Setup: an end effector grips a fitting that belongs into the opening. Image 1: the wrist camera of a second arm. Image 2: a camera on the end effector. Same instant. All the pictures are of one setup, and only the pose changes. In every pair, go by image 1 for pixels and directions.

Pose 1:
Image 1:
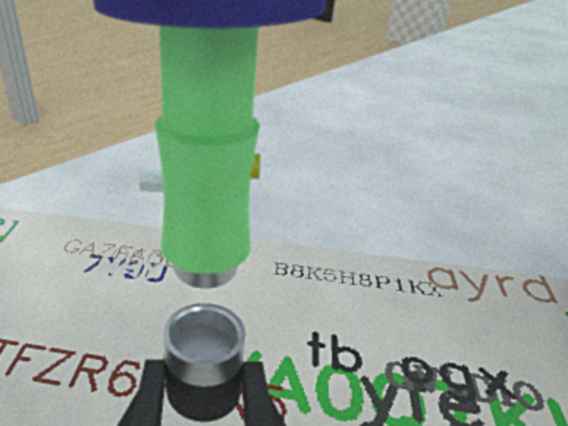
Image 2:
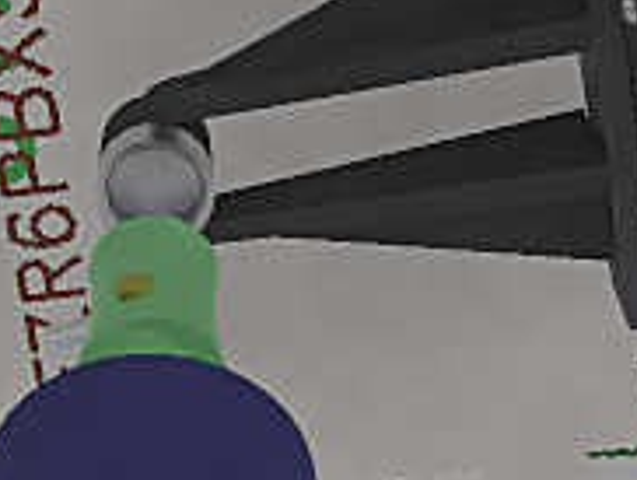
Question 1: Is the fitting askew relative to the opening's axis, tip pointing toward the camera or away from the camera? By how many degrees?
0°

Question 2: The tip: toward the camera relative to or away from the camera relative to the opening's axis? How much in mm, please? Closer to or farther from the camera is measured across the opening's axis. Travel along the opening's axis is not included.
0.0 mm

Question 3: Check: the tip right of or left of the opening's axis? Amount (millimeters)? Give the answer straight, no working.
0.0 mm

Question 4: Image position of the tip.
(205, 268)

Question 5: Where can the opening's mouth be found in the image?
(204, 331)

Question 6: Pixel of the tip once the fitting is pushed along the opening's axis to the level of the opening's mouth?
(204, 331)

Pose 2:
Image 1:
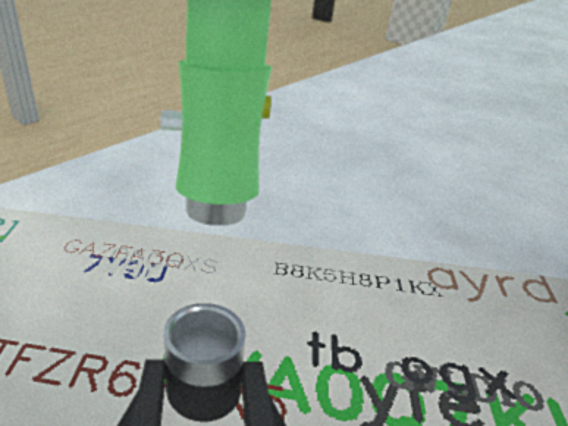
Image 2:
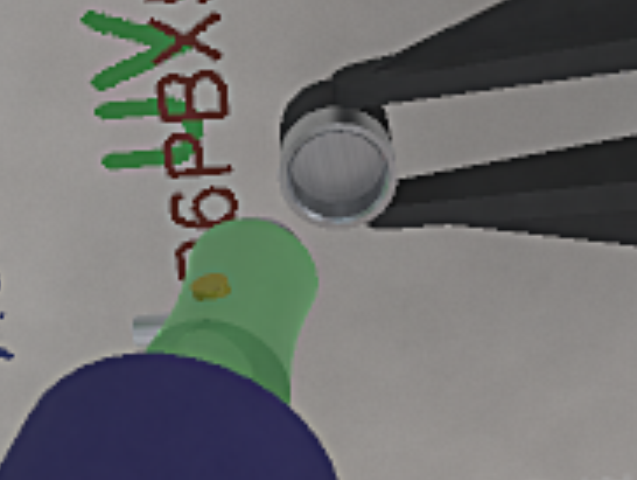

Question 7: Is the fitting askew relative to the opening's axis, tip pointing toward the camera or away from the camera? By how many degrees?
Toward, 8°

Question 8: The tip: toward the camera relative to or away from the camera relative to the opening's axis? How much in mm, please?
Away, 13.1 mm

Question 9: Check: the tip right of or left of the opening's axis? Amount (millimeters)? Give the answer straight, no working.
Right, 2.2 mm

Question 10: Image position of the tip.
(215, 213)

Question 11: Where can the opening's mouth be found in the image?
(204, 331)

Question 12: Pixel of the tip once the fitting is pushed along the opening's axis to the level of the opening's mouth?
(213, 297)

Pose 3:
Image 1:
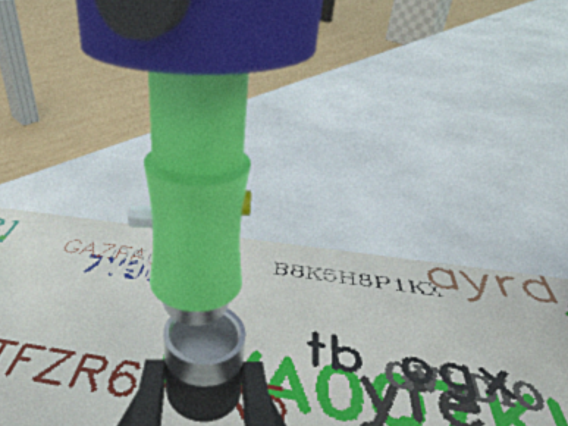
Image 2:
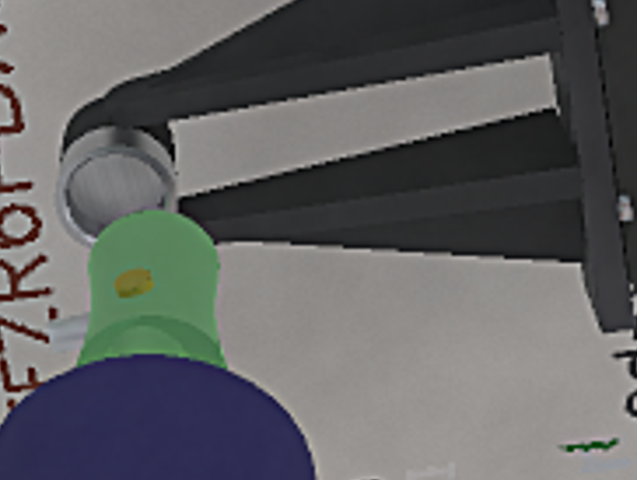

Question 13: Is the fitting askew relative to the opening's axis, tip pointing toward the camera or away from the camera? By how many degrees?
Toward, 1°

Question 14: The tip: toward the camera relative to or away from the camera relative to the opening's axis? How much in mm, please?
Toward, 6.0 mm

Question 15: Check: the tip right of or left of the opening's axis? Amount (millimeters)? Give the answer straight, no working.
Left, 2.2 mm

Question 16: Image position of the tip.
(195, 303)

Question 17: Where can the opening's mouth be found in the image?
(204, 331)

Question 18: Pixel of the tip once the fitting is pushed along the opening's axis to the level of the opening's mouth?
(195, 349)

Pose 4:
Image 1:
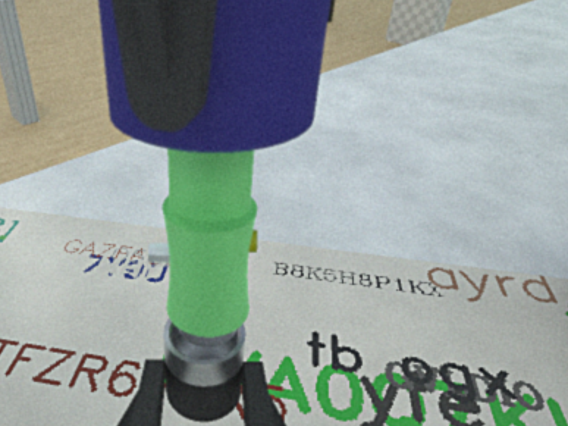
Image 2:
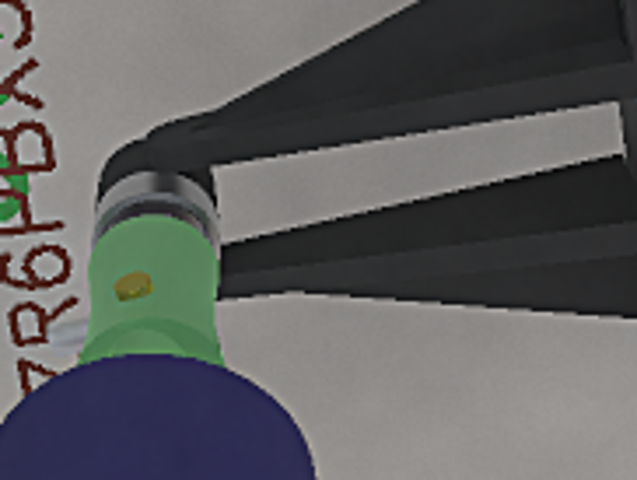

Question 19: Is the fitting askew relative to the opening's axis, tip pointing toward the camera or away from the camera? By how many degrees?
0°

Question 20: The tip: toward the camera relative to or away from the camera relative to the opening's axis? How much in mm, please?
Away, 0.1 mm

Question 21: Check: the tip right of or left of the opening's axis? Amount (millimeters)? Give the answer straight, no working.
Right, 0.8 mm

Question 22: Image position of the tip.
(207, 325)

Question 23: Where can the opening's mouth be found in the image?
(204, 331)

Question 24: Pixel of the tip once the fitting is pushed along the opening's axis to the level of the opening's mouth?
(207, 331)

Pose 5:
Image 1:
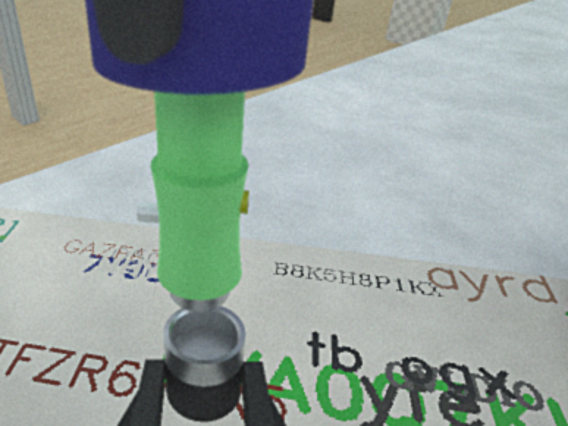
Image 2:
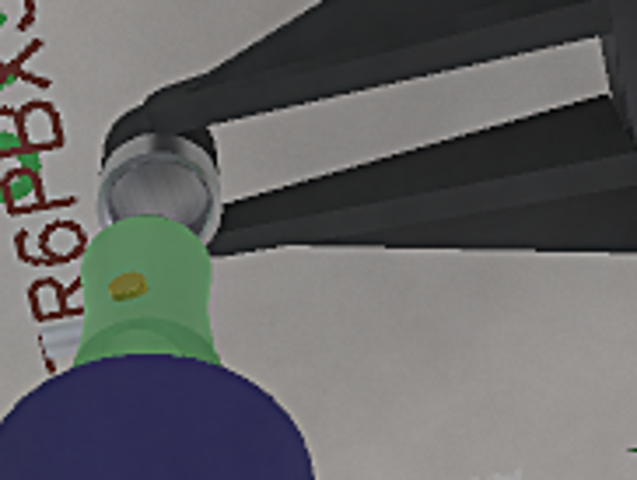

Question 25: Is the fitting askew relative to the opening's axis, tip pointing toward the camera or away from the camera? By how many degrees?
Away, 1°

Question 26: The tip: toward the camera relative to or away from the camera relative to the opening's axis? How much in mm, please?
Away, 2.6 mm

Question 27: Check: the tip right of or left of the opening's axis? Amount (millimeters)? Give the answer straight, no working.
Left, 1.3 mm

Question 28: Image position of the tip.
(199, 291)

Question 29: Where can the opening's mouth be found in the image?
(204, 331)

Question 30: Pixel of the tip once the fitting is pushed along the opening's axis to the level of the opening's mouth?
(199, 324)

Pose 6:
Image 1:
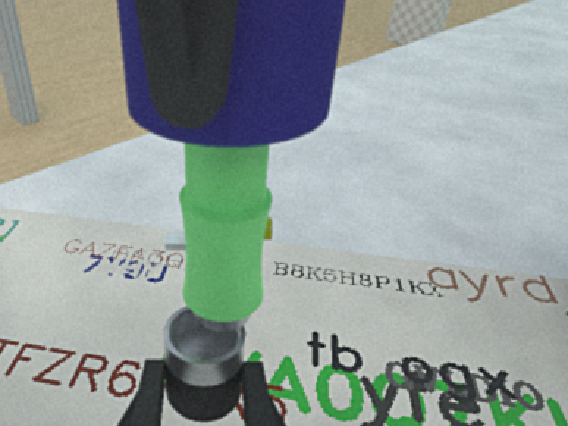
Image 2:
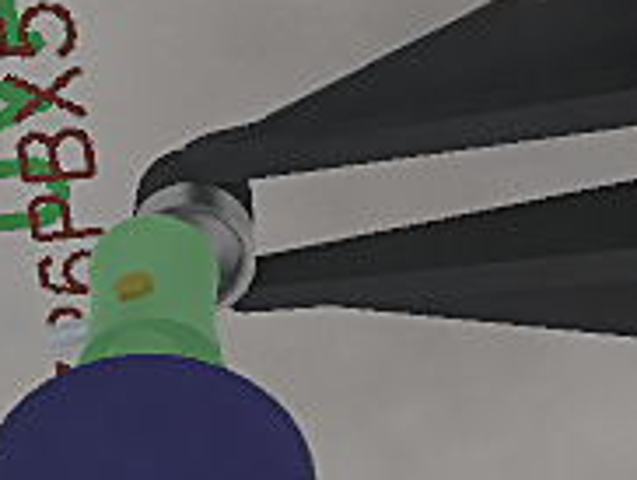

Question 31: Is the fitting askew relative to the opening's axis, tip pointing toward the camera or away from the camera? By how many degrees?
Away, 3°

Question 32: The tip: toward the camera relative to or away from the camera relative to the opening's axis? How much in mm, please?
Away, 4.9 mm

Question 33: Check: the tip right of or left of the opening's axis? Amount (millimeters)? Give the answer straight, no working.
Right, 4.6 mm

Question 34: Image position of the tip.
(222, 310)

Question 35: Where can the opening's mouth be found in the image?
(204, 331)

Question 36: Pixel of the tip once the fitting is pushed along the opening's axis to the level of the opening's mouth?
(222, 318)
